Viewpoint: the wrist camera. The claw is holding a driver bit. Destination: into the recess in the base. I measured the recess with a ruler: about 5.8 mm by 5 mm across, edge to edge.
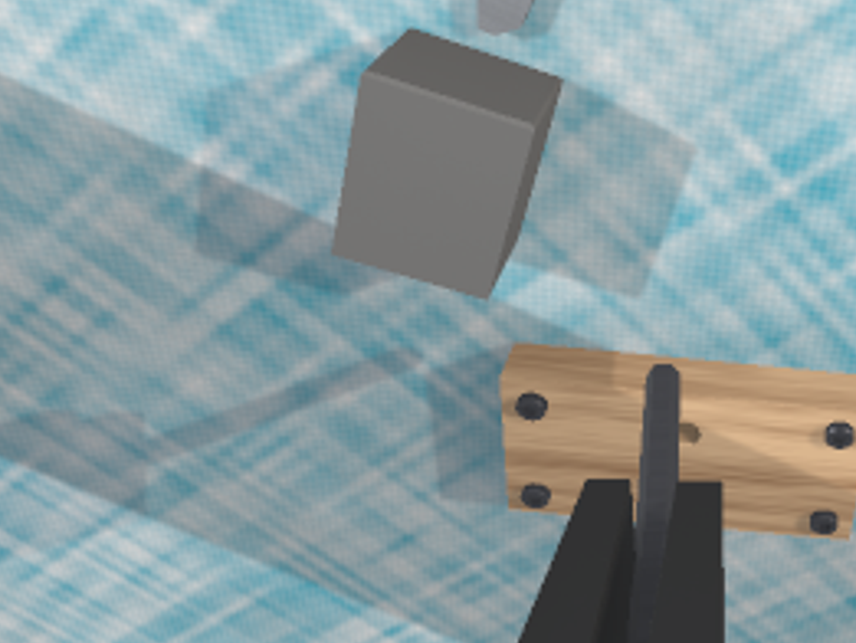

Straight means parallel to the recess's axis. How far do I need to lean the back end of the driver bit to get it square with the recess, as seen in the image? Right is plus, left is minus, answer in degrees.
-7°
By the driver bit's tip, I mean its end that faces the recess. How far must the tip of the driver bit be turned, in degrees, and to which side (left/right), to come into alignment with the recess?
7 degrees, right
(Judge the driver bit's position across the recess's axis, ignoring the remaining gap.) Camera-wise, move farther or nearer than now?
Farther
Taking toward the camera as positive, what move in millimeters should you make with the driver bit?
-30 mm
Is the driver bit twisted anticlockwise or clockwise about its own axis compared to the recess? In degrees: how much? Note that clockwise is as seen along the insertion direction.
Hard to tell from this view: probably between 1° clockwise and 38° anticlockwise. A closer look or another angle would help.
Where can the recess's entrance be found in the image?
(685, 433)
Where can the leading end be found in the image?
(663, 373)
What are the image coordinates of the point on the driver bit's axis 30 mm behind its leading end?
(654, 572)
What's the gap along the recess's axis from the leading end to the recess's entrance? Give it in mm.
16 mm
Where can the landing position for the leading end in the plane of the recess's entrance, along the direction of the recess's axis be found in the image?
(678, 298)
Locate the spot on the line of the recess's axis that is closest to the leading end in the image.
(672, 515)
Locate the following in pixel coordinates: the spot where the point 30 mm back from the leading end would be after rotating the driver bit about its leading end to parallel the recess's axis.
(623, 569)
